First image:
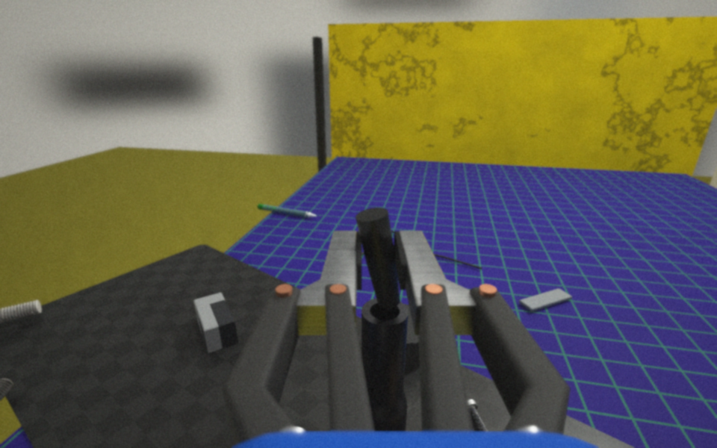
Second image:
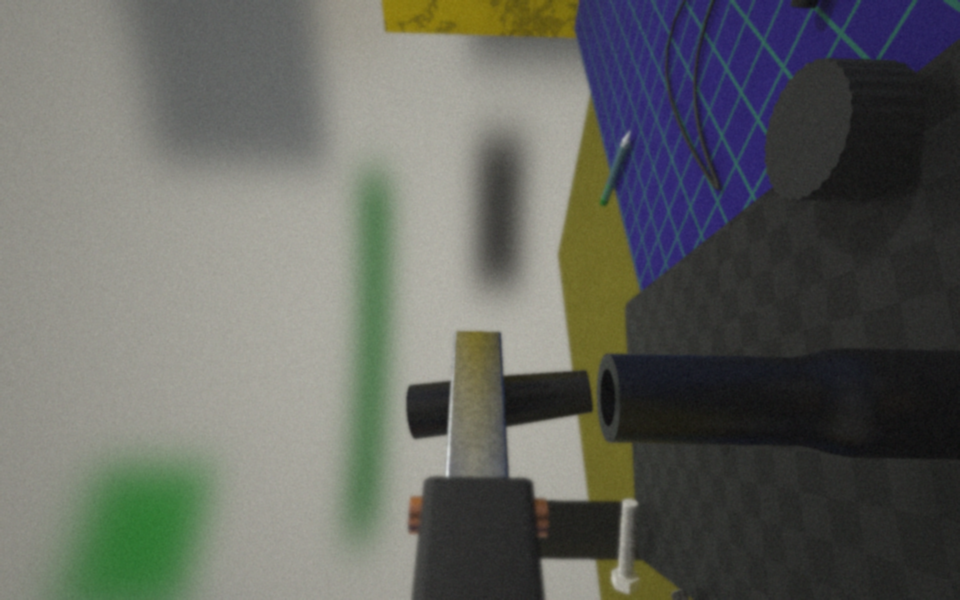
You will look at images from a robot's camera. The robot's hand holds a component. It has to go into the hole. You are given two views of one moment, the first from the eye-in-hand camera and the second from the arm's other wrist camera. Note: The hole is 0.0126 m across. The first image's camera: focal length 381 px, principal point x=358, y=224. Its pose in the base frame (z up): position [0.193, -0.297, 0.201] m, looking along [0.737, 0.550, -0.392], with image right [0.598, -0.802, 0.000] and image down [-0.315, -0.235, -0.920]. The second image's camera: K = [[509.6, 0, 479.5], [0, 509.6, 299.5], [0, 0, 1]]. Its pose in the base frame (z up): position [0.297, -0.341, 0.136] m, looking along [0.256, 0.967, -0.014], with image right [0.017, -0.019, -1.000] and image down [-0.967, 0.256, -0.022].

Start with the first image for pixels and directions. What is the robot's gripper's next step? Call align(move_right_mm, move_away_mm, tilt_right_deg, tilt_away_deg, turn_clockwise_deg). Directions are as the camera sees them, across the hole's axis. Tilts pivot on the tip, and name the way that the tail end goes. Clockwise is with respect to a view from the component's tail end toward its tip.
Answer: align(-1.6, -0.4, 11, 2, 0)

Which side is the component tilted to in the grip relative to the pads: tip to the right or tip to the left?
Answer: Right

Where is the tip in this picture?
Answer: x=389, y=301

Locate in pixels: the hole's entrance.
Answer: x=384, y=310

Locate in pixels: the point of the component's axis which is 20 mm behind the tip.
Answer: x=380, y=260

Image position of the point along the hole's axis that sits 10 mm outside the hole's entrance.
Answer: x=385, y=290

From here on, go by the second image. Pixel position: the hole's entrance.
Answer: x=607, y=397

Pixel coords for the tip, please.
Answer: x=589, y=390

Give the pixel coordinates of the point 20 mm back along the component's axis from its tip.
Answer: x=499, y=401

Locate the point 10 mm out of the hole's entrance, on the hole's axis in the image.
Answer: x=562, y=396

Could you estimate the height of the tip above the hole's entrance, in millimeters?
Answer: 4

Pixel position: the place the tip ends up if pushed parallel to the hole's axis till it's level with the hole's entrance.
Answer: x=608, y=391

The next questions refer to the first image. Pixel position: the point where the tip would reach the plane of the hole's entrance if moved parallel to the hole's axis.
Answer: x=388, y=310
